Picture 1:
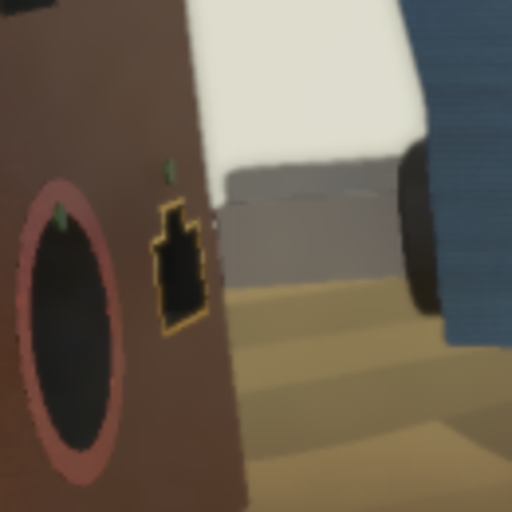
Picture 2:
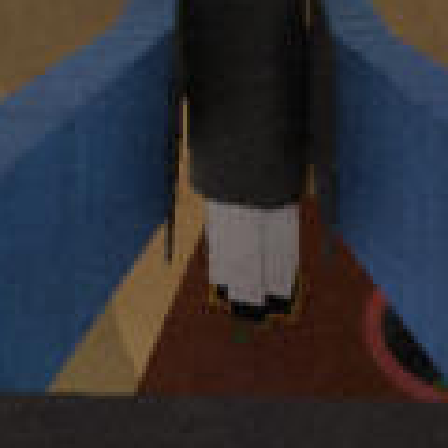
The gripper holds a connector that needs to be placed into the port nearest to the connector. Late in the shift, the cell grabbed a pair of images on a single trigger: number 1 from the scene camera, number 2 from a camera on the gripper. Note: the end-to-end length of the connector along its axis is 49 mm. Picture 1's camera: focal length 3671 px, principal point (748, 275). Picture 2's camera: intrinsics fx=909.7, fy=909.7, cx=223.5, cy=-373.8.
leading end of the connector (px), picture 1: (235, 238)
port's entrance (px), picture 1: (180, 277)
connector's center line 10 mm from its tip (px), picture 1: (359, 229)
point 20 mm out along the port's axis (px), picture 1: (423, 256)
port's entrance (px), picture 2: (256, 289)
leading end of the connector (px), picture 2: (255, 273)
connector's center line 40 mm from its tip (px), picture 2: (245, 6)
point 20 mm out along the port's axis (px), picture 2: (255, 163)
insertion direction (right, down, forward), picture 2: [0.01, 0.99, 0.10]
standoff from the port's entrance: 5.1 mm
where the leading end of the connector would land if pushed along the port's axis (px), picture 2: (255, 306)
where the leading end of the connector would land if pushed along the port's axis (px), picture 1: (174, 243)
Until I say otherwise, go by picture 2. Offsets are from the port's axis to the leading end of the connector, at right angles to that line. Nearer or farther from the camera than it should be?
nearer
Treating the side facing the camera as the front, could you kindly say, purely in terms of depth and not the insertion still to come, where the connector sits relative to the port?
In front of it
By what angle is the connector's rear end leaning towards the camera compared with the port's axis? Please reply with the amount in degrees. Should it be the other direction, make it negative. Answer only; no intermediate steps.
-1
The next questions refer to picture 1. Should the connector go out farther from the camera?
Yes
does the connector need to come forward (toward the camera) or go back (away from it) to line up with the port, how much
back, 0.9 mm
